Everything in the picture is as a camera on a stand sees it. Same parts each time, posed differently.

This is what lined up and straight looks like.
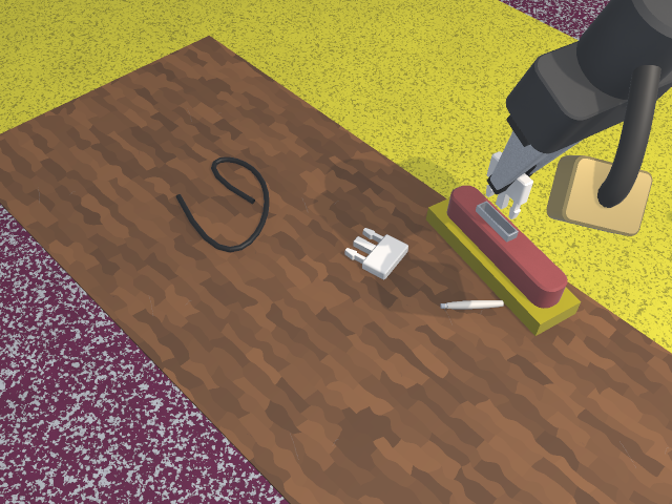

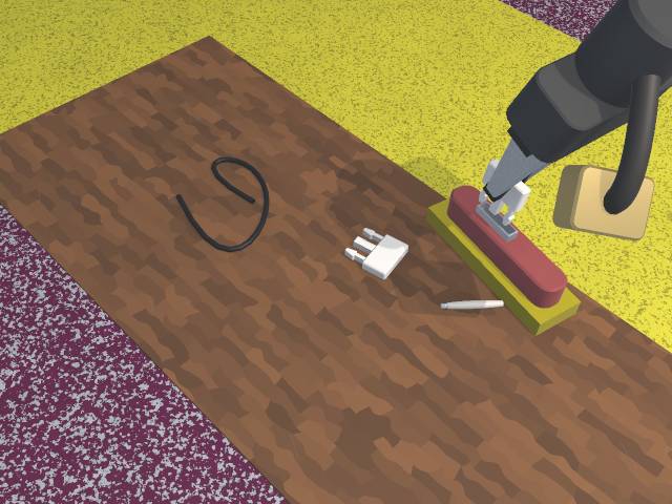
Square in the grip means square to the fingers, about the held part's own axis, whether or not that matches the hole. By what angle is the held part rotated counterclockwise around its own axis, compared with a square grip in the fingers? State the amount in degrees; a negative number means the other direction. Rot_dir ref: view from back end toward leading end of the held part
-0.1

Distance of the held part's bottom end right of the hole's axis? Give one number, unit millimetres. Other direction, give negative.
-3.7

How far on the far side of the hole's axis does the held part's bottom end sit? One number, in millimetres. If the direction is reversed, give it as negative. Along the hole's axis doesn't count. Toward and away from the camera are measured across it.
0.8

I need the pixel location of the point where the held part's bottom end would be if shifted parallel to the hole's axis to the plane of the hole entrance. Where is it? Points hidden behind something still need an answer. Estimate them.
(492, 215)

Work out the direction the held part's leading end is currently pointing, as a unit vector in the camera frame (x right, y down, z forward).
[-0.14, 0.63, 0.77]

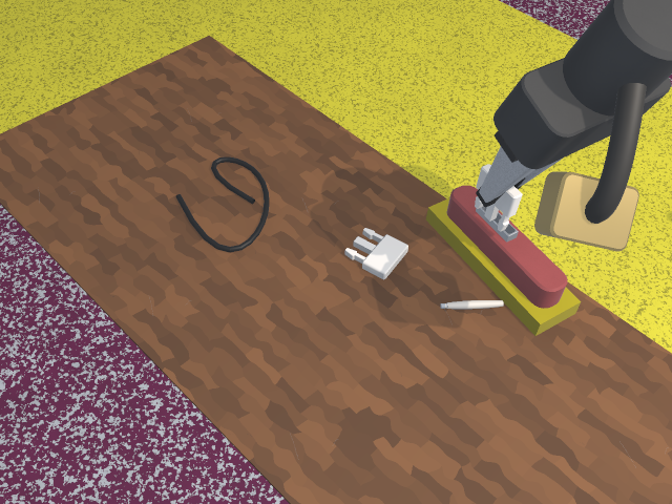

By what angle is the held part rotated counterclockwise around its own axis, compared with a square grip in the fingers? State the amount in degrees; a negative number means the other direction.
0.0

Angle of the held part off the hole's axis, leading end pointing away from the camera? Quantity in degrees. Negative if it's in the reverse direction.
-0.5

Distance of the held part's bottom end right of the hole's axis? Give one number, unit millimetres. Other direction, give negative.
-5.4

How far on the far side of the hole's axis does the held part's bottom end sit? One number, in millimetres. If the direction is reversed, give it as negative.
-6.9

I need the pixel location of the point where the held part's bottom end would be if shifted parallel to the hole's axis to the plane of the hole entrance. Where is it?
(488, 222)

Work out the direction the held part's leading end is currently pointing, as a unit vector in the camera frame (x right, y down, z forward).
[-0.07, 0.65, 0.75]

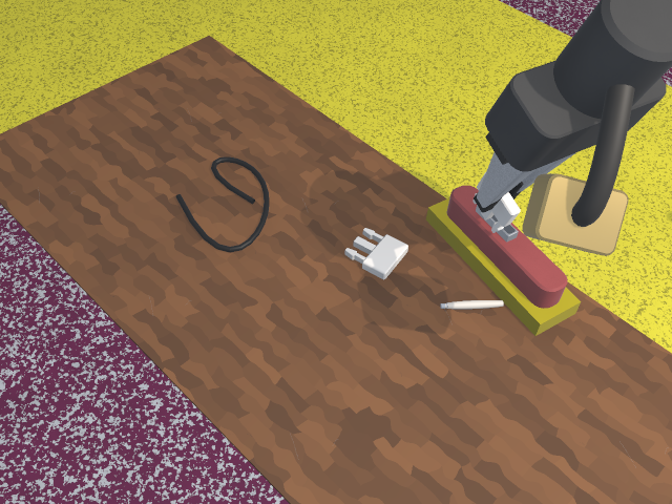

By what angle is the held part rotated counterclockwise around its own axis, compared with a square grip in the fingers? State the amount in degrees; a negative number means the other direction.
0.7

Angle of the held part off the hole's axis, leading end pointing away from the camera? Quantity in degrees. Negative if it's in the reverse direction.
15.3

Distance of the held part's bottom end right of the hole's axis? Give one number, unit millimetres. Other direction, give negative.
-8.6

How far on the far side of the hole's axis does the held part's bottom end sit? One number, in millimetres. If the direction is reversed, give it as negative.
-5.8

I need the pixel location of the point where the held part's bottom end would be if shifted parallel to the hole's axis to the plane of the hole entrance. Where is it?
(484, 220)

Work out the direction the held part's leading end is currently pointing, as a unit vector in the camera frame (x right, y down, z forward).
[-0.13, 0.39, 0.91]

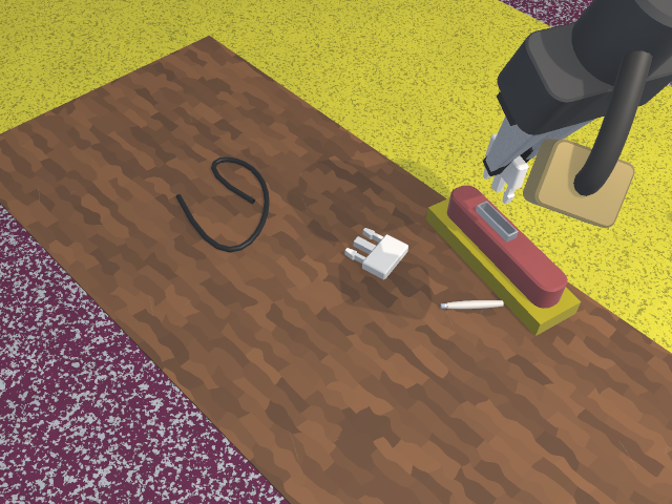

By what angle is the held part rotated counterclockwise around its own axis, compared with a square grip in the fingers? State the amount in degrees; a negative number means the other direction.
0.0

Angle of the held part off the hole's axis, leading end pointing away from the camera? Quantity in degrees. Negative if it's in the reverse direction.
1.2

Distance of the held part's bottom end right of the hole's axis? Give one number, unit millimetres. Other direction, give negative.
-6.4

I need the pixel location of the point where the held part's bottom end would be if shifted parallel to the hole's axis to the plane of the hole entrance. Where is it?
(488, 216)

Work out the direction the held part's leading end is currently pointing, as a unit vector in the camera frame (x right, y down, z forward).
[-0.07, 0.63, 0.78]

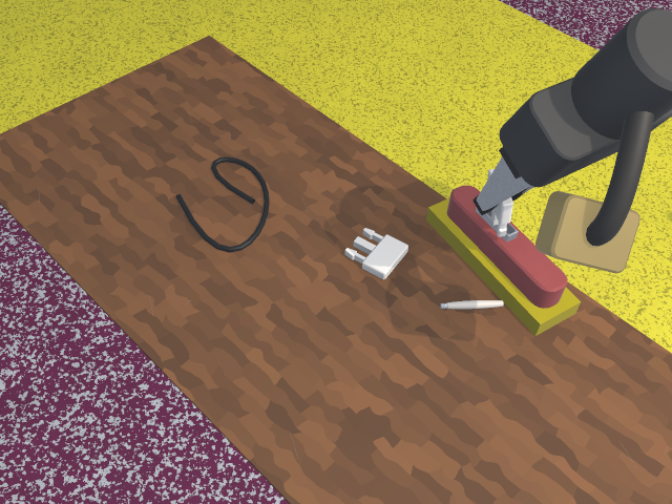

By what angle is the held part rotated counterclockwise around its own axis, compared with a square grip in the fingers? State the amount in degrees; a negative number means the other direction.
-24.2

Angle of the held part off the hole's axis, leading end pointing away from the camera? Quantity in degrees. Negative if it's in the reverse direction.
3.9

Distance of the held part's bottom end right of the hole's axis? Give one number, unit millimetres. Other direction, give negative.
-0.1

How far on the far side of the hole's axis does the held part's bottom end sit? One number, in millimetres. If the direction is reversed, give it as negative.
-4.9

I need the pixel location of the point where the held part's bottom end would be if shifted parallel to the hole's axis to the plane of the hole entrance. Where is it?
(495, 222)

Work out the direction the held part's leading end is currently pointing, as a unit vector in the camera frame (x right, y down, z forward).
[0.08, 0.63, 0.77]

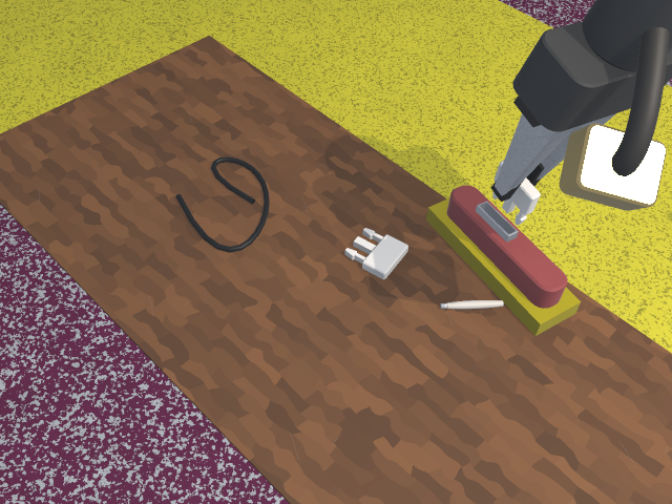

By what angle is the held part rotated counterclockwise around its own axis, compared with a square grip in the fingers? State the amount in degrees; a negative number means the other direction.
1.6

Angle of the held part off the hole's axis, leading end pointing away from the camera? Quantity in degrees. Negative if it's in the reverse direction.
9.5

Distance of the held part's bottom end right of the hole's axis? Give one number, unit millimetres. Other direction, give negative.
5.2

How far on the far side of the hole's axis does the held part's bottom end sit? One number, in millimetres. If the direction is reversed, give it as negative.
-4.1

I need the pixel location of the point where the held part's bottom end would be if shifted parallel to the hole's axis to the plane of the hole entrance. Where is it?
(503, 223)

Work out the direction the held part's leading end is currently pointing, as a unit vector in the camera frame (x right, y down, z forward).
[-0.03, 0.51, 0.86]

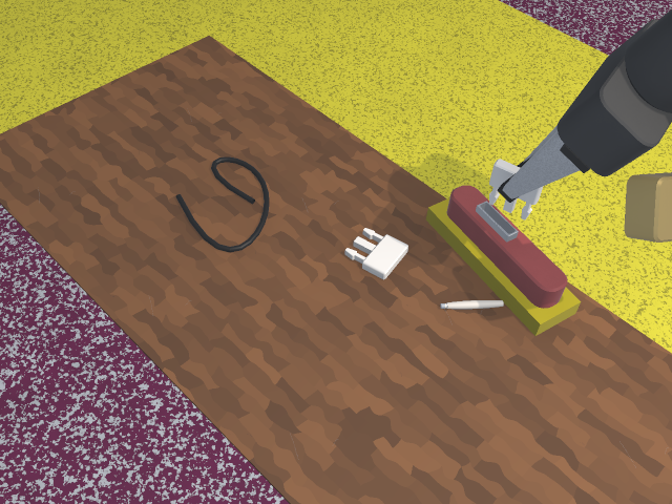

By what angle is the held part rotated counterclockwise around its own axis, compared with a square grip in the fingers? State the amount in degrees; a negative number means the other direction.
0.2

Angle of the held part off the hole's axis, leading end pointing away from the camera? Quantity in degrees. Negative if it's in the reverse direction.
-0.2

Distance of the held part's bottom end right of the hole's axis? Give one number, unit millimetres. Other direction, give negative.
5.8

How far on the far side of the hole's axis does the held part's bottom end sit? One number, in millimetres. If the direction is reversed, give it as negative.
-0.5

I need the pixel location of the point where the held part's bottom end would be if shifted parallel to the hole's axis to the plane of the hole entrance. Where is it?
(505, 220)

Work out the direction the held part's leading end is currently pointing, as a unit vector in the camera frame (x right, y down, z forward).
[-0.04, 0.66, 0.75]
